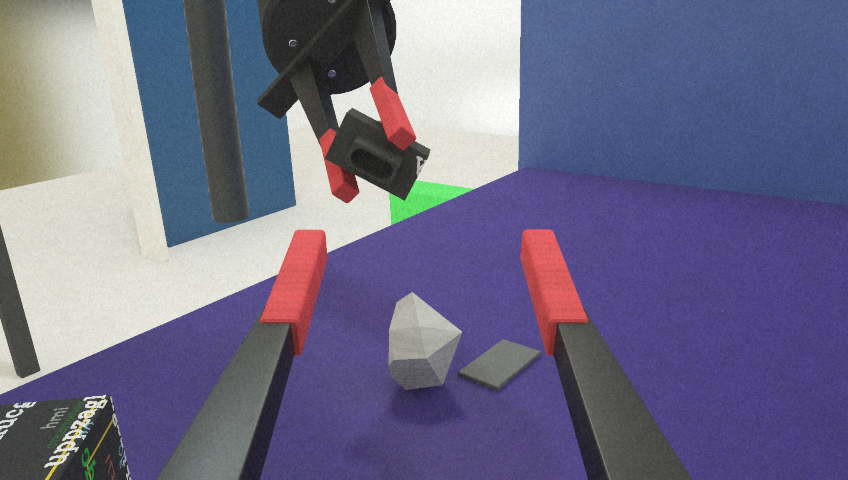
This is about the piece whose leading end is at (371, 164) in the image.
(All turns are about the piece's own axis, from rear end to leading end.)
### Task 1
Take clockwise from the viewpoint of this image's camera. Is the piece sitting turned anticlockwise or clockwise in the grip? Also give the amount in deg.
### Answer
anticlockwise, 18 deg

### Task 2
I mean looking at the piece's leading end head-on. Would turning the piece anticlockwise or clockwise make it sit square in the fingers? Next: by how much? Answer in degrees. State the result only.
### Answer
clockwise, 18 deg

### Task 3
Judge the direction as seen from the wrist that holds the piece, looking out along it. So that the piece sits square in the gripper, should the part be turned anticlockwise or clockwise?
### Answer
anticlockwise

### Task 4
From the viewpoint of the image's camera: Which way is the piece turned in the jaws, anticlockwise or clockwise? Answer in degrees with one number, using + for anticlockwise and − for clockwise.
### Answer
+18
